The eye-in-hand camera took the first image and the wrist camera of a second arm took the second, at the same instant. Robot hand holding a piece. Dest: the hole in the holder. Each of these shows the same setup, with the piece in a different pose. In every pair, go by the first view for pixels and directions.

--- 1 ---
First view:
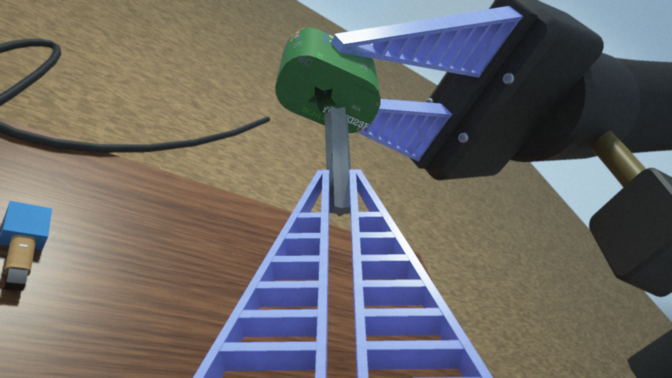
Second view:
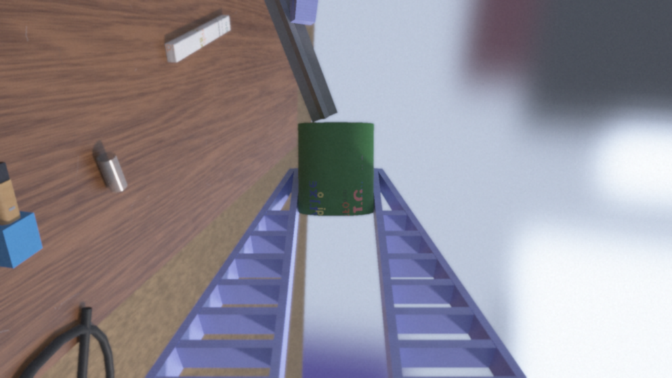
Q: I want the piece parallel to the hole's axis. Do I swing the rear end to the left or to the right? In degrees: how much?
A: left, 3 degrees
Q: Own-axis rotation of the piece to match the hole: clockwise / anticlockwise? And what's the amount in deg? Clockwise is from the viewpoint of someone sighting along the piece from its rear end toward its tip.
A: 0 degrees
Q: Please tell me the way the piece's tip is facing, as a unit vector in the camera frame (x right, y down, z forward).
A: [-0.04, -0.89, 0.46]

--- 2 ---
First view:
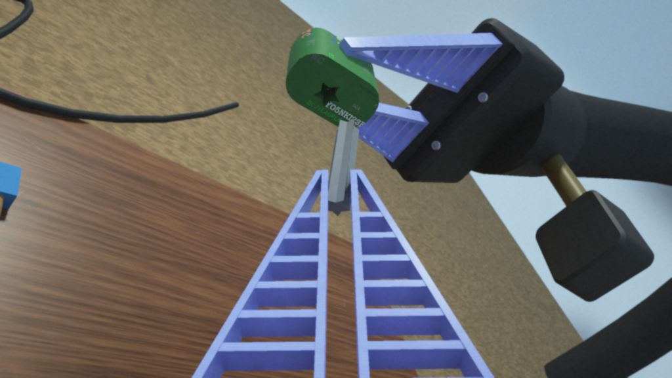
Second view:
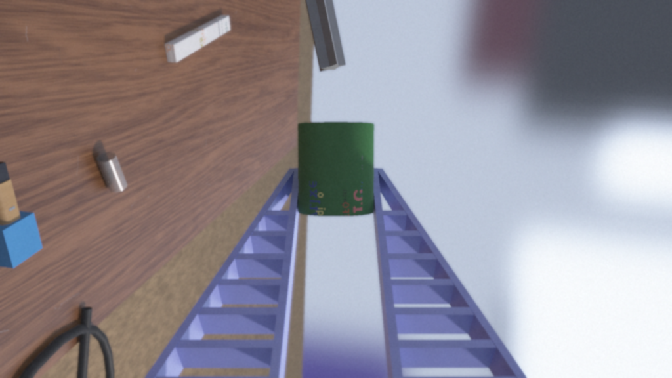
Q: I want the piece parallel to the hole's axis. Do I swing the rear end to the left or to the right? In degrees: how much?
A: right, 8 degrees
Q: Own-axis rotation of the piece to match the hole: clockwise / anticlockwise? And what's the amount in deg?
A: clockwise, 22 degrees
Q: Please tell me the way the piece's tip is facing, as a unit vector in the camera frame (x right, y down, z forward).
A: [0.11, -0.74, 0.66]
